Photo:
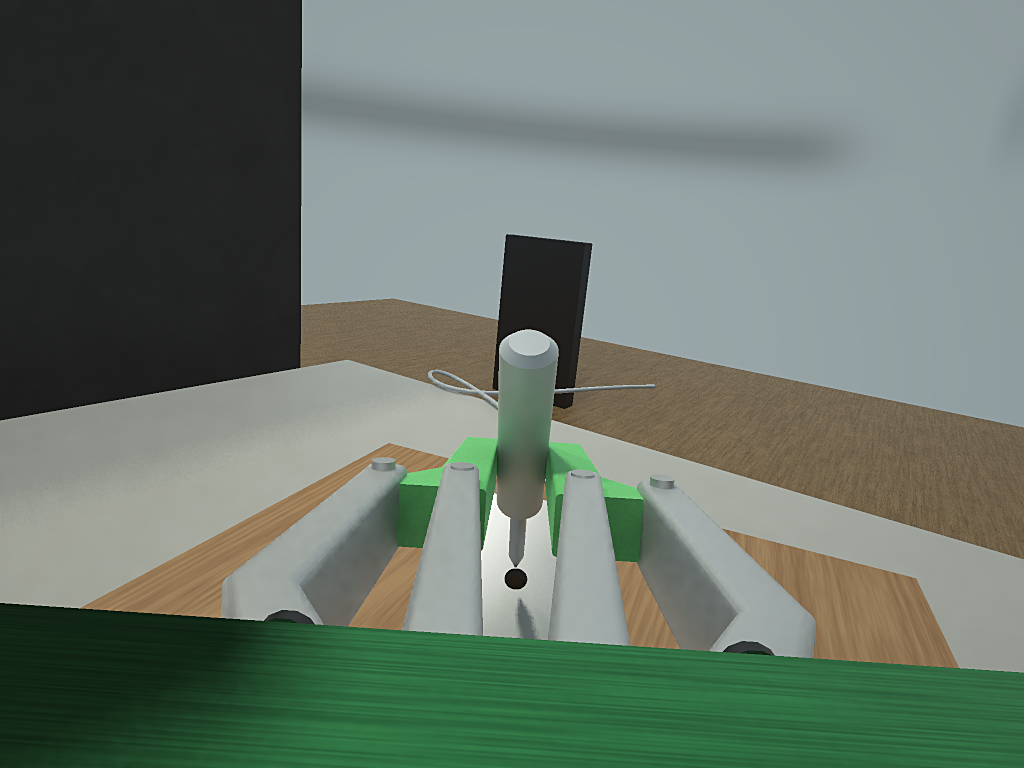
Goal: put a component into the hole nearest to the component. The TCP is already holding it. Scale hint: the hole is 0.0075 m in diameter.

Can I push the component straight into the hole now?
Yes. It's lined up and straight, so guide it straight in.
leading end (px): (515,566)
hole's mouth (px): (515,578)
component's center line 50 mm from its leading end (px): (521,466)
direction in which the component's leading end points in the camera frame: [-0.03, 0.74, 0.67]
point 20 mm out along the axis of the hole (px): (518,545)
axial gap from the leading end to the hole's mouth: 8 mm
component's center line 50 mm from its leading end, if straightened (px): (522,467)
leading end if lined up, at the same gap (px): (516,566)
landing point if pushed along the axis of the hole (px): (514,579)
